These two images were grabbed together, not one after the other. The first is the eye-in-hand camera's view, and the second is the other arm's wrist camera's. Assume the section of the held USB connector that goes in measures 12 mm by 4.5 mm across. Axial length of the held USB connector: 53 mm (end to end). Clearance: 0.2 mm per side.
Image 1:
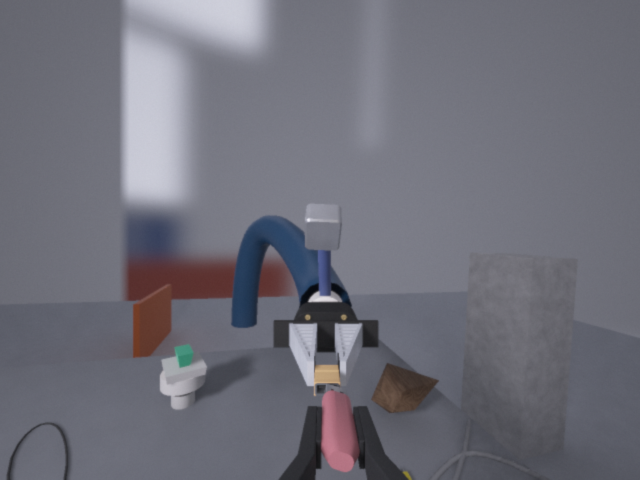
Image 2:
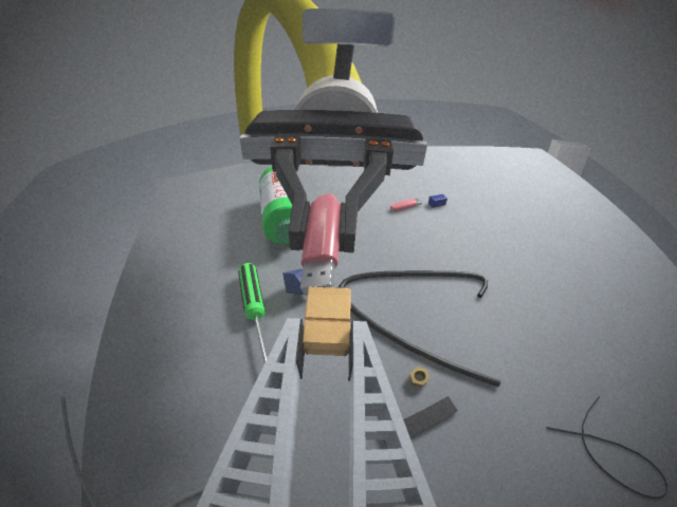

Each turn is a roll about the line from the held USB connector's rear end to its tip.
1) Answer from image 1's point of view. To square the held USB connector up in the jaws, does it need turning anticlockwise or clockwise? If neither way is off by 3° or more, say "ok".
Anticlockwise

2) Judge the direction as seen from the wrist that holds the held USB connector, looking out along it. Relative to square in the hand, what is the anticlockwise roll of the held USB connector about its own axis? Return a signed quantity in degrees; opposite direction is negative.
-17

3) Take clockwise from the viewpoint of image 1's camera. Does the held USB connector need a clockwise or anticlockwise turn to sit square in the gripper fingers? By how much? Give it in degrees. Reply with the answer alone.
Anticlockwise, 17°

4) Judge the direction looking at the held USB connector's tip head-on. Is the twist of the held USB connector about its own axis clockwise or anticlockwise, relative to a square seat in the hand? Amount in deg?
Anticlockwise, 17°

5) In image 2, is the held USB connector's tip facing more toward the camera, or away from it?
Toward
